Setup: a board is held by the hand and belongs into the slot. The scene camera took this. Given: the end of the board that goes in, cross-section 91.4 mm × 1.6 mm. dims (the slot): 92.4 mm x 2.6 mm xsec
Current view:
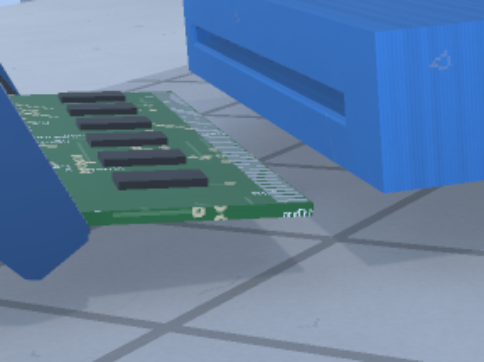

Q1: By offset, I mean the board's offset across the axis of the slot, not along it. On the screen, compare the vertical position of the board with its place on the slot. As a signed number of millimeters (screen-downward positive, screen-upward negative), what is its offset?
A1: +10.7 mm
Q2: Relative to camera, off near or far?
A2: Near
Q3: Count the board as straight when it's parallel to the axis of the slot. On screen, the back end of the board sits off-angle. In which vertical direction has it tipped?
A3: Up
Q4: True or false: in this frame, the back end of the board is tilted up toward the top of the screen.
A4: True
